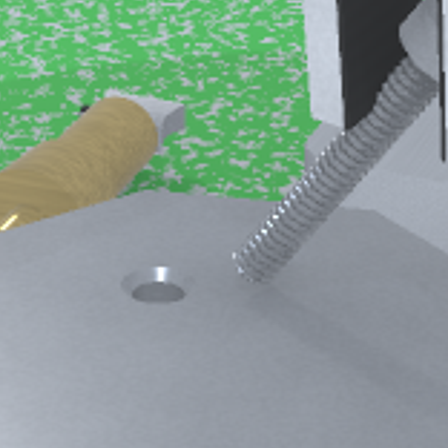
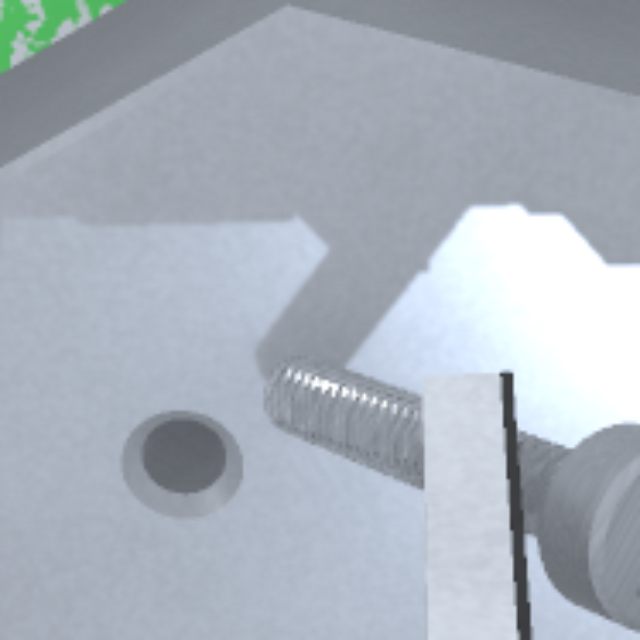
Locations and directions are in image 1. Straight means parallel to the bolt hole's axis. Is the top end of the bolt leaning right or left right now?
Right
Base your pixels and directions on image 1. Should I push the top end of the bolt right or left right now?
Left
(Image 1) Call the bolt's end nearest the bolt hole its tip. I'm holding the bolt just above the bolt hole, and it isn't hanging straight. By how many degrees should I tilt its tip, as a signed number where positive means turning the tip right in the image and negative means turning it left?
32°
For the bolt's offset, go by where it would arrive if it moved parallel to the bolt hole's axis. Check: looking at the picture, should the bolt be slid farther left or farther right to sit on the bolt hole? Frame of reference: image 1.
Farther left
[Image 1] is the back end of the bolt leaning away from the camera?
no
